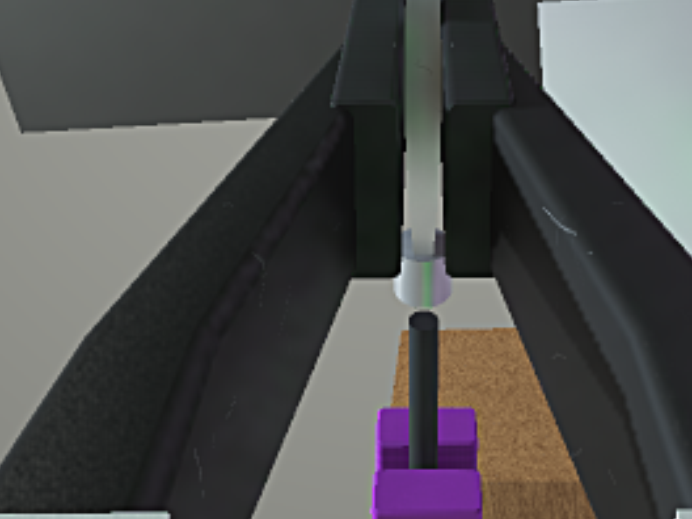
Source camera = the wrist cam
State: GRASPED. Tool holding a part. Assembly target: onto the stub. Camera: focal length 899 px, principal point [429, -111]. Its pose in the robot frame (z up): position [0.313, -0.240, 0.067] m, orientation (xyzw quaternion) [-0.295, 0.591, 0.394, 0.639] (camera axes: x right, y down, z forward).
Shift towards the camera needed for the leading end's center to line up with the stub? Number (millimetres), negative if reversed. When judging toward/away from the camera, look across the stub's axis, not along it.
-3
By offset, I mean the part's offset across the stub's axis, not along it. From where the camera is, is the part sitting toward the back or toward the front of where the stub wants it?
front
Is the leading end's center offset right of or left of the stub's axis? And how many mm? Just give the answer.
0 mm
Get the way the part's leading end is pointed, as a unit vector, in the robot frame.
[-0.72, 0.68, 0.11]
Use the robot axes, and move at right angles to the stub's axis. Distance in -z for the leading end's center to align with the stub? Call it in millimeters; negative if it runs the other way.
0
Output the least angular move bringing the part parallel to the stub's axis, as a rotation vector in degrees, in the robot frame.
[0, 0, 0]
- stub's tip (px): [423, 320]
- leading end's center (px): [423, 290]
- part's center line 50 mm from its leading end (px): [422, 21]
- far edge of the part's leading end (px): [423, 272]
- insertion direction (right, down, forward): [0.00, 0.98, 0.22]
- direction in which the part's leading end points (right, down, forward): [0.00, 0.98, 0.22]
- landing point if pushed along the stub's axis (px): [423, 331]
